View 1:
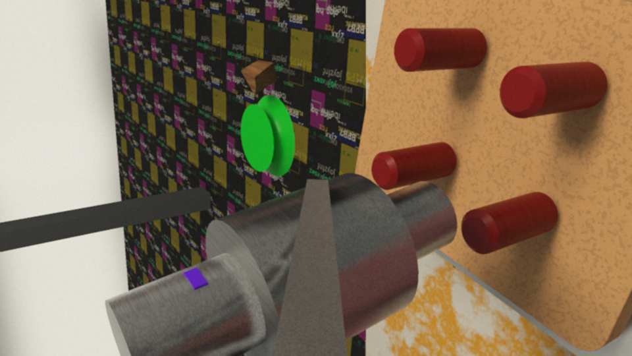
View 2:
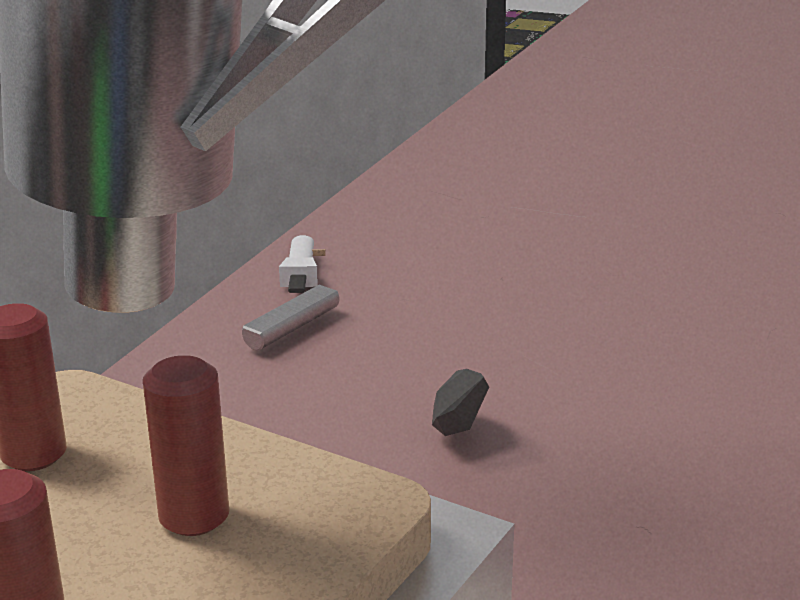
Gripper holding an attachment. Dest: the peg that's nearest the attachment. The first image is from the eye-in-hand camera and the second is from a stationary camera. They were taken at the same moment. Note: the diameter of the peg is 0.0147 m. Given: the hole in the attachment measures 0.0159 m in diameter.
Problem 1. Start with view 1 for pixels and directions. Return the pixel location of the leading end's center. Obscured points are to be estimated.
(431, 213)

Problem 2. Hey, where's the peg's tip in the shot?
(475, 233)

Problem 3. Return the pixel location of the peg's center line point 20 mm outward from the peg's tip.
(431, 247)

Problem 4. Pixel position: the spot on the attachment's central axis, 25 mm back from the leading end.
(366, 242)

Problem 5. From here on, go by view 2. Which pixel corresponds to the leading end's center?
(120, 285)

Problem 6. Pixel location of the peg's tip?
(179, 368)

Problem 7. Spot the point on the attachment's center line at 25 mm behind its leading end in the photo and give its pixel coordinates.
(120, 165)

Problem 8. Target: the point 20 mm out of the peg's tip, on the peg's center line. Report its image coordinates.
(170, 276)

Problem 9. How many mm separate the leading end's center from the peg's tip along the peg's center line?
18 mm

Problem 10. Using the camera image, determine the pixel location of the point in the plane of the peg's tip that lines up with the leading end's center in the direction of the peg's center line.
(129, 367)

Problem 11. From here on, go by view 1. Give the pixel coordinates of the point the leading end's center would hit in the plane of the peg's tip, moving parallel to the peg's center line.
(471, 202)

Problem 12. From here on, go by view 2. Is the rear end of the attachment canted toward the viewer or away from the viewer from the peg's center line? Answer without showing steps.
toward

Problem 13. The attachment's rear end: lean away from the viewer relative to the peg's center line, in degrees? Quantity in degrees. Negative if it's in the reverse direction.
-6

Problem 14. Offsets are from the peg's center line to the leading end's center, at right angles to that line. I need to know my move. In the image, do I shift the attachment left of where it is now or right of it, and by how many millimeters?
Right of it, 9 mm

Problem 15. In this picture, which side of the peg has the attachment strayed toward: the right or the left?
It has strayed toward the left.

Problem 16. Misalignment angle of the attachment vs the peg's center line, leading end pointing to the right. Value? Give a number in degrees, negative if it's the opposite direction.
-6

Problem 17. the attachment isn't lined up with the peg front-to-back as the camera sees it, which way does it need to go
forward, toward the camera

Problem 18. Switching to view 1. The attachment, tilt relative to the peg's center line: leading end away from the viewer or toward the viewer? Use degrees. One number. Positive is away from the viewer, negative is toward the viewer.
-6

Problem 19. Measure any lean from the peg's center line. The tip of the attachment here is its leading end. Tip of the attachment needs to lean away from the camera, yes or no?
Yes
